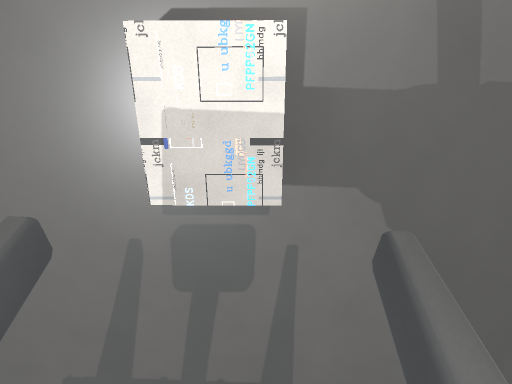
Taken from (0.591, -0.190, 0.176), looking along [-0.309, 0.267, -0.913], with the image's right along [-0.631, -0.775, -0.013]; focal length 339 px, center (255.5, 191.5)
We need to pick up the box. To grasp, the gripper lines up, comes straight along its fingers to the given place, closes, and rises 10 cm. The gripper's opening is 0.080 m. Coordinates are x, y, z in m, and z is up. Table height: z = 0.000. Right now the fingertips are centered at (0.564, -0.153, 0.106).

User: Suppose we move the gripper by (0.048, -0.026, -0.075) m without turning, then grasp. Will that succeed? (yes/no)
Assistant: yes

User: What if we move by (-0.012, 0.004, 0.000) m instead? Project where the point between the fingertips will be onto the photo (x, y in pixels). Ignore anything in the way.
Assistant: (230, 280)
